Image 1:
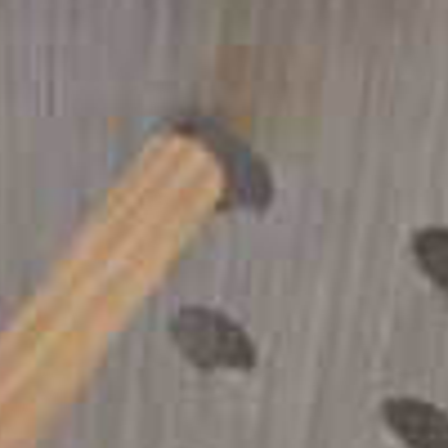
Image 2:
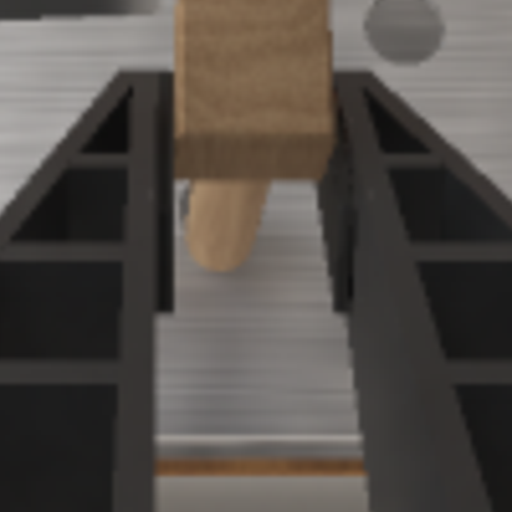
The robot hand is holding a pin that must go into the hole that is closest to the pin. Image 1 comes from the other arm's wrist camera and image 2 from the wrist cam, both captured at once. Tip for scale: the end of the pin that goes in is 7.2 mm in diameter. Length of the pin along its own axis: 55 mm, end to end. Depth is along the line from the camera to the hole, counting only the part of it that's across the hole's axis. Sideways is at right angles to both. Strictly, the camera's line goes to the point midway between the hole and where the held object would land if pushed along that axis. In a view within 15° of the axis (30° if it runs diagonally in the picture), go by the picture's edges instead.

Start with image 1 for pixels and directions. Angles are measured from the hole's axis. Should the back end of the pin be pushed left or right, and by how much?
Left, 2°
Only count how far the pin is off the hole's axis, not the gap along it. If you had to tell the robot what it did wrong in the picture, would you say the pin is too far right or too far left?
I'd say it's too far left.
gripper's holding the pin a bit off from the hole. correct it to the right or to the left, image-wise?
to the right
